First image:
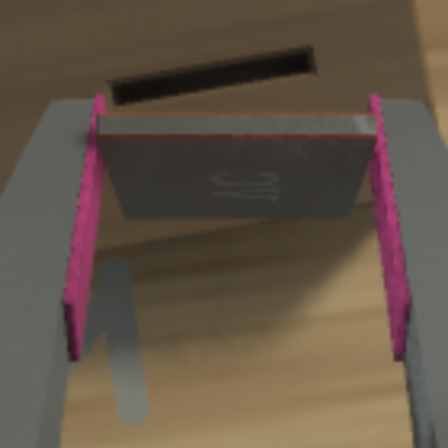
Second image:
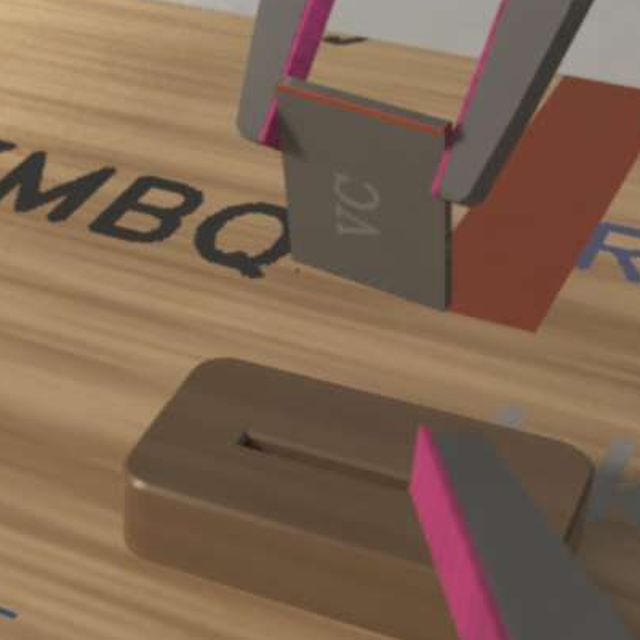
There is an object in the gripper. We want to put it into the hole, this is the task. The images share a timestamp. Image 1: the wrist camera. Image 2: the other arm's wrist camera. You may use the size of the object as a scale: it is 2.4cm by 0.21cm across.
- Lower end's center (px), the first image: x=237, y=209
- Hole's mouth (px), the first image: x=210, y=78
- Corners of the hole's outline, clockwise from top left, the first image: x=109, y=85, x=307, y=51, x=311, y=71, x=113, y=106
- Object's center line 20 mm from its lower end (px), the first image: x=236, y=161
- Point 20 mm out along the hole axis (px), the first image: x=207, y=65
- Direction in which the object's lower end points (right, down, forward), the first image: [0.00, 0.28, 0.96]
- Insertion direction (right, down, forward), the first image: [0.00, 0.03, 1.00]
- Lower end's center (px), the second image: x=370, y=282
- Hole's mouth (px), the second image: x=325, y=460
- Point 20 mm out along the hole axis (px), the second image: x=335, y=344
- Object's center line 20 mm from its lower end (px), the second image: x=364, y=173
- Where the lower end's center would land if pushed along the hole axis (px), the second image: x=358, y=399
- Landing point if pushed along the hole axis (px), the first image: x=237, y=205
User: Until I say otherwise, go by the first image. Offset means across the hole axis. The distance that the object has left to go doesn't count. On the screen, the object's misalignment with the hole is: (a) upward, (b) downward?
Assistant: (b) downward
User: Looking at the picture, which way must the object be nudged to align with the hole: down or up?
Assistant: Up
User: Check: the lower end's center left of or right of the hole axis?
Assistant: Right
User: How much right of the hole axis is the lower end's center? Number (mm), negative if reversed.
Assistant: 3.2
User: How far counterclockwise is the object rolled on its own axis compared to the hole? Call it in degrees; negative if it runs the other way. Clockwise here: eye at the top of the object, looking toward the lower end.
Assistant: -10
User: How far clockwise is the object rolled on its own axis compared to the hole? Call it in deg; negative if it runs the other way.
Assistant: 10
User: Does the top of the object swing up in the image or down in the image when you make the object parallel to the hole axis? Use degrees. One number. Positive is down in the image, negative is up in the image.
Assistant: 14
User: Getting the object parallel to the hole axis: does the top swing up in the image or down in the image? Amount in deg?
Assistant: Down, 14°
